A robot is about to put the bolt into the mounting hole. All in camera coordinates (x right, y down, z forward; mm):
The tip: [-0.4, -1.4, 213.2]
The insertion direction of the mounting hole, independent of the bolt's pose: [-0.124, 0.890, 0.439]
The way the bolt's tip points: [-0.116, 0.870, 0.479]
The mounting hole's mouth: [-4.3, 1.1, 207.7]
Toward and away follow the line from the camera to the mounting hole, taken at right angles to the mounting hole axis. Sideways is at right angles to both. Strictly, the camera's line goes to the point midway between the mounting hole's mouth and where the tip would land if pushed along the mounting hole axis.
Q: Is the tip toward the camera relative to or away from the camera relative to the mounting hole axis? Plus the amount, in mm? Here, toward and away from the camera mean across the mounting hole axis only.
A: away, 6.2 mm
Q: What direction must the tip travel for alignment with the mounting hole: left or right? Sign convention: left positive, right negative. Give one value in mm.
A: 3.6
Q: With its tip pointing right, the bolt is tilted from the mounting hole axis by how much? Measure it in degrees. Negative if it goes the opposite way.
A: 0.4
